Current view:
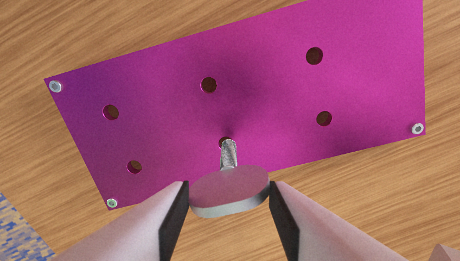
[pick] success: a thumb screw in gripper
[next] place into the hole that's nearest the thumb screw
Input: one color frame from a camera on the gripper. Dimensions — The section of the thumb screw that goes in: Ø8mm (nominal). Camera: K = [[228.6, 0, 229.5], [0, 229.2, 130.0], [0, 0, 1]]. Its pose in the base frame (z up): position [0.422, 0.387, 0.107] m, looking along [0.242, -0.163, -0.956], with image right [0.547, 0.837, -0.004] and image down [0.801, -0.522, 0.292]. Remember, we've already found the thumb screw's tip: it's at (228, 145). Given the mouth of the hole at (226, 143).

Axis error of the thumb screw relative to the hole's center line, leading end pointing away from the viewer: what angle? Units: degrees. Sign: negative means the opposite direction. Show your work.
Leading end at (228, 145)
30 mm back along its center line: (228, 176)
If it were straight, that would be at (228, 171)
The difference has a component of 5.9 px away from the viewer
At about 2.18 px/mm, that's 5.9 / 2.18 = 2.7 mm
Its rear end leans asin(2.7 / 30) = 5° that way, so its leading end points toward the viewer
So: -5

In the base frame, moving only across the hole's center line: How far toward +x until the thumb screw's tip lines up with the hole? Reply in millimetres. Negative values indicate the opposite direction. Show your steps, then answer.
Move to the right ≈ -1.6 mm, along [0.58, 0.81, 0.00]
Move away from the viewer ≈ 3.0 mm, along [0.81, -0.58, 0.00]
x: -1.6 × 0.58 + 3.0 × 0.81 = 1.5 mm
So: +1.5

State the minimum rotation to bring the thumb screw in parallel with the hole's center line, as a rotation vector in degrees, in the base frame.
[-2, -5, 0]

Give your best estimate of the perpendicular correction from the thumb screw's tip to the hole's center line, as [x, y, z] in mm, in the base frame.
[1.5, -3.0, 0.0]

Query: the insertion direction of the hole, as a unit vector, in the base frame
[0.00, 0.00, -1.00]

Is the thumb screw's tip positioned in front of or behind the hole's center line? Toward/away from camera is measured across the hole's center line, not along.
In front

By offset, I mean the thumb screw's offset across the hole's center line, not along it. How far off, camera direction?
3.0 mm too close to the camera.
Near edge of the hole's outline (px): (226, 136)
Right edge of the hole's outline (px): (233, 144)
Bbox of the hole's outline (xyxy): [218, 136, 233, 150]
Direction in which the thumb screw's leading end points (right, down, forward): [0.00, -0.38, 0.93]
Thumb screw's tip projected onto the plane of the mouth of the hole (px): (228, 139)
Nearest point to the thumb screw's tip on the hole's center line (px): (225, 150)
